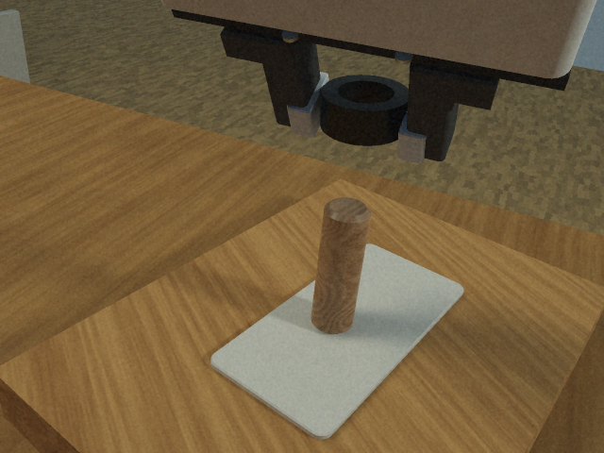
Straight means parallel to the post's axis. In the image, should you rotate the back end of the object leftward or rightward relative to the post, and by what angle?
Rightward, 3.3°
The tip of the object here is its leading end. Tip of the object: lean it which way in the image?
Left
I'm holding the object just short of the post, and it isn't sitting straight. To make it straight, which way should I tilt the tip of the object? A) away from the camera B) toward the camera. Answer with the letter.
B
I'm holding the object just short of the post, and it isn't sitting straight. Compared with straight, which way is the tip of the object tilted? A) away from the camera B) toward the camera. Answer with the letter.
A
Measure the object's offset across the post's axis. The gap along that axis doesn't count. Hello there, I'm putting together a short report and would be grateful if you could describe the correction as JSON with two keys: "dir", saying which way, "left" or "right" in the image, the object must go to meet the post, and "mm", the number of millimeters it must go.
{"dir": "left", "mm": 1}
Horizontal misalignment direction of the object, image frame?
right
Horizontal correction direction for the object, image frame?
left
